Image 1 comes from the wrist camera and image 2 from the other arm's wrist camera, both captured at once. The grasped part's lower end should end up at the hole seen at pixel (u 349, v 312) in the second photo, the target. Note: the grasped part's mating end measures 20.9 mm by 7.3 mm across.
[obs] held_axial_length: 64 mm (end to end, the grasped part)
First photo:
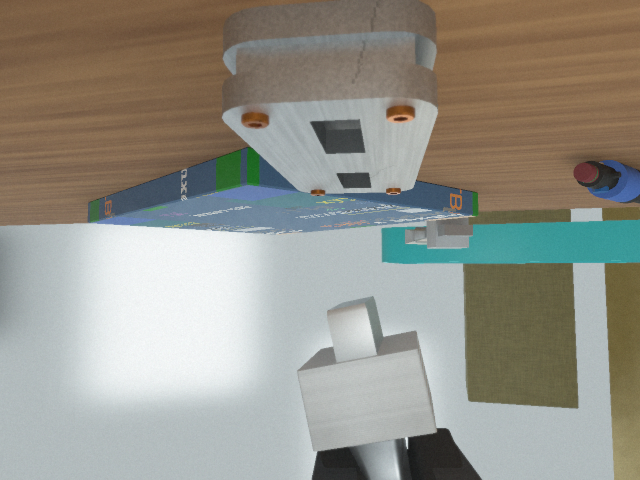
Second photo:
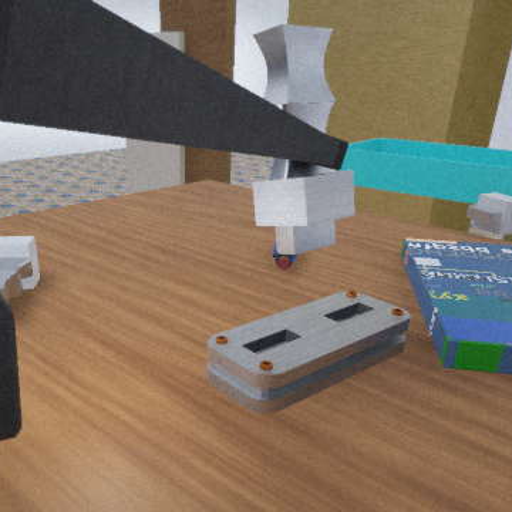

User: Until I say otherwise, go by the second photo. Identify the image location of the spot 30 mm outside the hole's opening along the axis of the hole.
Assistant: (360, 234)

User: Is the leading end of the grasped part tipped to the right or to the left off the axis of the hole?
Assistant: right

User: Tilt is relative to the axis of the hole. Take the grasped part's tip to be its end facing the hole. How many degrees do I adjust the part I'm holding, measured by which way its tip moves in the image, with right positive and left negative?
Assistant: -10°

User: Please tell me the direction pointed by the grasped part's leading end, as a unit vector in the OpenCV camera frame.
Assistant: [0.12, 0.95, 0.30]

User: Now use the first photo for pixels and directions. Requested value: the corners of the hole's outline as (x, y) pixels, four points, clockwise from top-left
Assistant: (335, 173), (368, 172), (371, 187), (343, 188)

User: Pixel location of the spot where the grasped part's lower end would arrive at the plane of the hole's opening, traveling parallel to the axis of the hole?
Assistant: (351, 156)

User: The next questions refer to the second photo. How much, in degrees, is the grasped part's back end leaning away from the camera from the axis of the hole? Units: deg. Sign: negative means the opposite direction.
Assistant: 8

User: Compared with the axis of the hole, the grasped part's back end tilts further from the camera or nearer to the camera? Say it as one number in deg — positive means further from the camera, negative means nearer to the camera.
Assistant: 8

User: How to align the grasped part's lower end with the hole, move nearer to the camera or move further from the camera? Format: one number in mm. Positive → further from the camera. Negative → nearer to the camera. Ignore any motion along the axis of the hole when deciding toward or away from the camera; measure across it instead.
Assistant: 20.5

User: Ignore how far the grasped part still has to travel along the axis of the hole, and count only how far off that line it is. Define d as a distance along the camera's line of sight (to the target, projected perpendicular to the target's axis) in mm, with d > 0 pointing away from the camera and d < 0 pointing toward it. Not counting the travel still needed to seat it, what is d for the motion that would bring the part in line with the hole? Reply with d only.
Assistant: 20.5

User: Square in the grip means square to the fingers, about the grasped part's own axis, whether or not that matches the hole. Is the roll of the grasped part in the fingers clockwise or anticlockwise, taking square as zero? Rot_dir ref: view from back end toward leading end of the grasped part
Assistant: anticlockwise

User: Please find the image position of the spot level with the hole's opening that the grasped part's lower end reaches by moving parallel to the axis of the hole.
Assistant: (298, 329)

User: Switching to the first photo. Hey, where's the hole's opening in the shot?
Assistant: (355, 181)

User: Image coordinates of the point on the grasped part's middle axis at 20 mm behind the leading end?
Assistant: (374, 403)

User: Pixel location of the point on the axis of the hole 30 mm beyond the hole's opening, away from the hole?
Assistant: (355, 297)

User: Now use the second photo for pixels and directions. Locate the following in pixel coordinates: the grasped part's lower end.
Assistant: (306, 248)

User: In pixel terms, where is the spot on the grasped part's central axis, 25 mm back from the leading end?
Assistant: (302, 170)

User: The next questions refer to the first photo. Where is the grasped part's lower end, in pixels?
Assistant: (352, 302)
